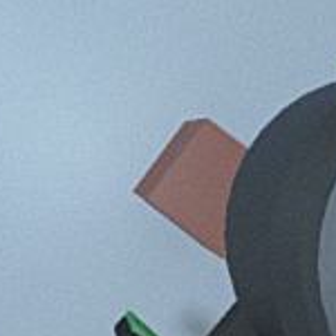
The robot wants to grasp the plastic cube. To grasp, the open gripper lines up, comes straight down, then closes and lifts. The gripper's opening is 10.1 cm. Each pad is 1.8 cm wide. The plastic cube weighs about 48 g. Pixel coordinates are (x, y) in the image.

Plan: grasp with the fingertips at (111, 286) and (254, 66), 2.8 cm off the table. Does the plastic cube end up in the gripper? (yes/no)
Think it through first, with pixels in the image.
Way in: clear.
The fingers overlap it by 1.0 cm from their tips.
Width at the pads: 3.7 cm
Once gripped, the pads press on it head-on.
Weight: about 48 g
Center of mass: (205, 186), 1.3 cm horizontally from the middle of where it's gripped
The pads can hold that.
Answer: yes
